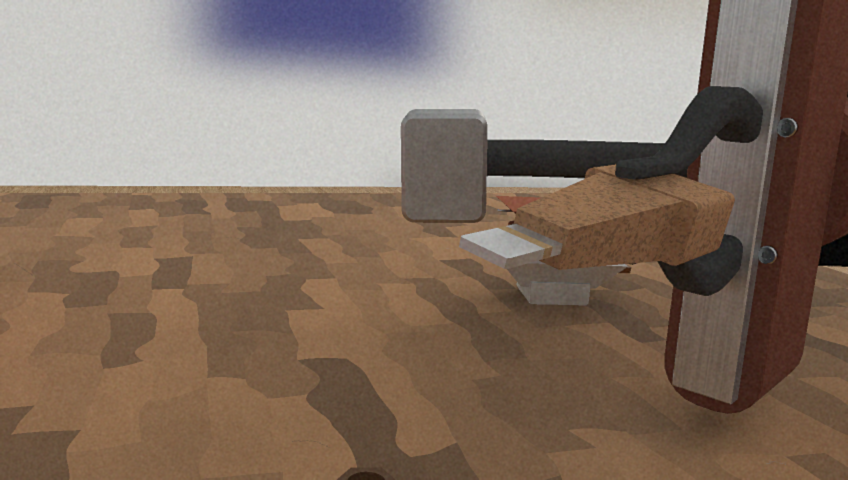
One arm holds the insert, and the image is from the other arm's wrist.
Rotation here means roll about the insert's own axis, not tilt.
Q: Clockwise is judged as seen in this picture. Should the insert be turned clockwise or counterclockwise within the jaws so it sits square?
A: Counterclockwise
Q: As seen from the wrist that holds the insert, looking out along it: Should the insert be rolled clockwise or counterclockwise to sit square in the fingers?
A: Clockwise
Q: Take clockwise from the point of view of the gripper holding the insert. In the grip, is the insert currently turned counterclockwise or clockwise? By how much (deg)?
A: 10° counterclockwise
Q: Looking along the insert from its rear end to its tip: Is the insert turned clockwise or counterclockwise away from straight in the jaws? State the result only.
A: Counterclockwise
